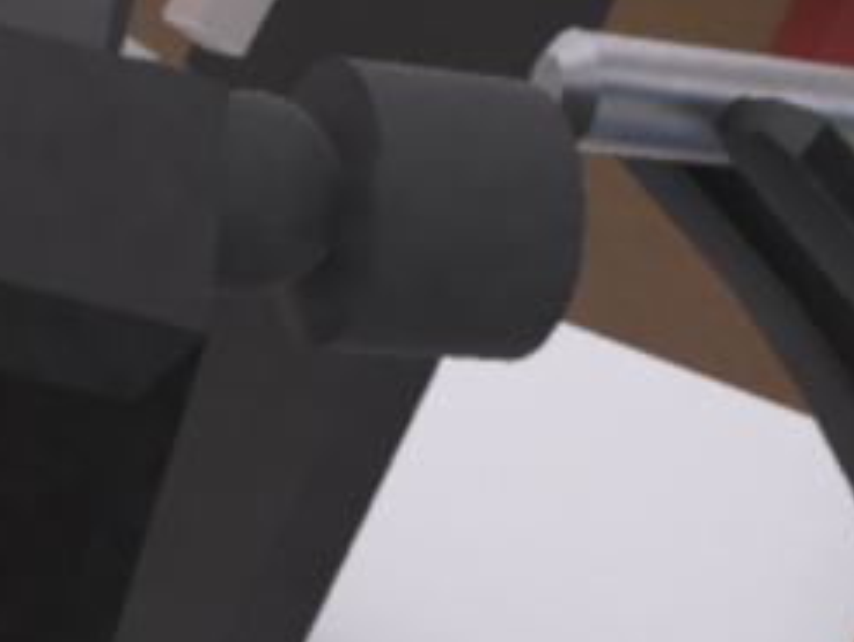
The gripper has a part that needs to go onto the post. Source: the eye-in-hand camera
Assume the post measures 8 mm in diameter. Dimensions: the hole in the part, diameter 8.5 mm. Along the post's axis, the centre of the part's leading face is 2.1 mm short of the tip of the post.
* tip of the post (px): (546, 85)
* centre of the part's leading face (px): (515, 219)
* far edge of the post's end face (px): (530, 84)
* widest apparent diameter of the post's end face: 64 px
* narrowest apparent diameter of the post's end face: 33 px
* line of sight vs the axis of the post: 59 deg
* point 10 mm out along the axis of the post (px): (416, 68)
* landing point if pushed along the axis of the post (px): (542, 221)
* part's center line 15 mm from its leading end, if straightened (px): (310, 199)
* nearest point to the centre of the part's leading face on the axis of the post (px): (519, 81)
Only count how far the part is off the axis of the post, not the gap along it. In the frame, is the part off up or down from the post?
down
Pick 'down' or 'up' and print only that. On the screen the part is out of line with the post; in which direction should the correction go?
up
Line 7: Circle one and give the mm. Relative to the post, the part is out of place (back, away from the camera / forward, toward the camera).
Forward, toward the camera, 0.9 mm
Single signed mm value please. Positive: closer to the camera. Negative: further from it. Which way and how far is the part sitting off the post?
0.9
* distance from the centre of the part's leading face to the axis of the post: 9.1 mm
